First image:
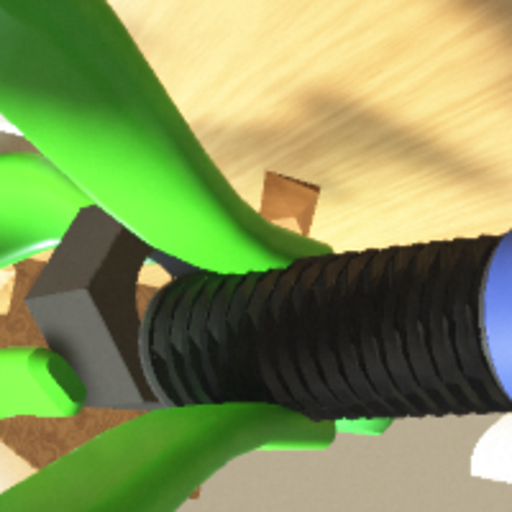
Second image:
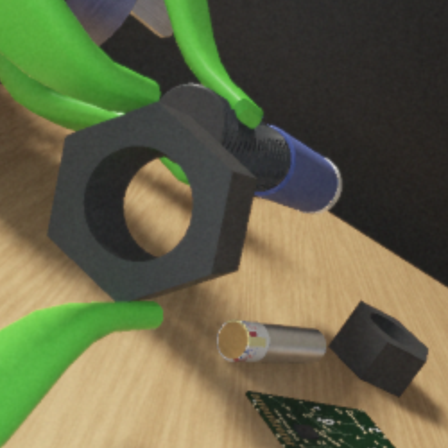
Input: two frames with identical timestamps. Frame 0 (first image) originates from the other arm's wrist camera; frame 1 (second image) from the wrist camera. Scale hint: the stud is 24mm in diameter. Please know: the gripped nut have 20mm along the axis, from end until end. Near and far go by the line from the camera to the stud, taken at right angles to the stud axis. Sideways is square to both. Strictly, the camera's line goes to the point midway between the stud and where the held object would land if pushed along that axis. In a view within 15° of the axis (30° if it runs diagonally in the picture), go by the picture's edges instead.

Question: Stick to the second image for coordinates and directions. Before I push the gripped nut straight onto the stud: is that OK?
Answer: Not yet. Tilt the gripped nut's back end 5 deg away from the viewer, pivoting on its leading end. Move the gripped nut 21.7 mm toward the top of the picture and 19.0 mm away from the viewer. Then push it straight on.
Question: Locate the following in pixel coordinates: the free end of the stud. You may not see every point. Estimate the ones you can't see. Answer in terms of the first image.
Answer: (198, 349)
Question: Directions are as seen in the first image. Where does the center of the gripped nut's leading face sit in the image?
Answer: (194, 304)
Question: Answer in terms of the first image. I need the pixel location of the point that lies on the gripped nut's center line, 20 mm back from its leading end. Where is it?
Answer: (133, 313)
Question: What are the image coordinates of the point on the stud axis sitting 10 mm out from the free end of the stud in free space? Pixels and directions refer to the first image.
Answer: (155, 353)
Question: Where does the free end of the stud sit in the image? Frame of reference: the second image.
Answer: (187, 123)
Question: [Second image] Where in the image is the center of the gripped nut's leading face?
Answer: (172, 208)
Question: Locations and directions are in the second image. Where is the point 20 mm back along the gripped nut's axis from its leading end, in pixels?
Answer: (138, 204)
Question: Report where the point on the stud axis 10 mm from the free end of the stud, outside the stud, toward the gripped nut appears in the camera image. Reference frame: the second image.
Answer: (172, 116)
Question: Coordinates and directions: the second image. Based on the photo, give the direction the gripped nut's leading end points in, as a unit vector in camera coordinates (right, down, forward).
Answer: [0.17, -0.05, 0.98]
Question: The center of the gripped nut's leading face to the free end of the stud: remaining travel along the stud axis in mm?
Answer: 30.7 mm
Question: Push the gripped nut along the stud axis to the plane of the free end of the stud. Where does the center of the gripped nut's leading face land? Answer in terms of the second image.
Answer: (220, 219)
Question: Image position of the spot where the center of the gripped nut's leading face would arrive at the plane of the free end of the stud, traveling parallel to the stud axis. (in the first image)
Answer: (314, 290)
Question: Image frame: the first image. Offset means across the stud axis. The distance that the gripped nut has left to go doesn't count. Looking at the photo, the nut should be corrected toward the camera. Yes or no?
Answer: Yes
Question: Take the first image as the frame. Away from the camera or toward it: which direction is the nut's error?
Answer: Away from the camera.
